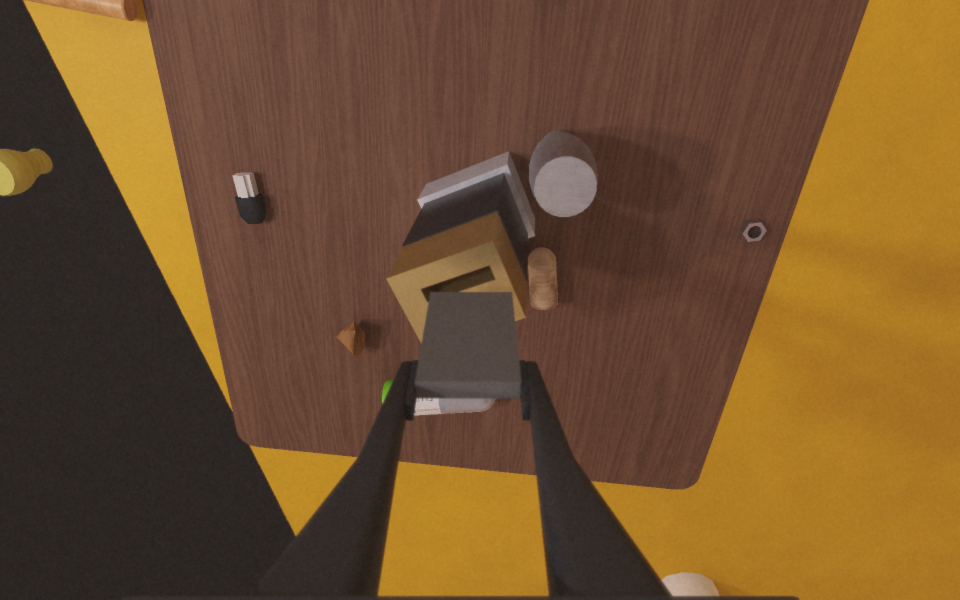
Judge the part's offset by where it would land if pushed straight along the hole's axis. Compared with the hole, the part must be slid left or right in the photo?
Left
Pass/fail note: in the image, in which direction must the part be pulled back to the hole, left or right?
Left
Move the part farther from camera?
Yes
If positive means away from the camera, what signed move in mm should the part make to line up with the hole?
+5.9 mm
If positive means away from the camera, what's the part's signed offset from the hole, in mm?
-5.9 mm
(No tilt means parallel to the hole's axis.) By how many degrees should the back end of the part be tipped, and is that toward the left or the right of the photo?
5°, toward the left.
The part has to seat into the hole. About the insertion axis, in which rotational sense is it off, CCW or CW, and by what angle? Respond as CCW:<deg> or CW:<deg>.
CW:23
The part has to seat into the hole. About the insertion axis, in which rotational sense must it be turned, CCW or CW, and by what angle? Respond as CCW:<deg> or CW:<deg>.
CCW:23
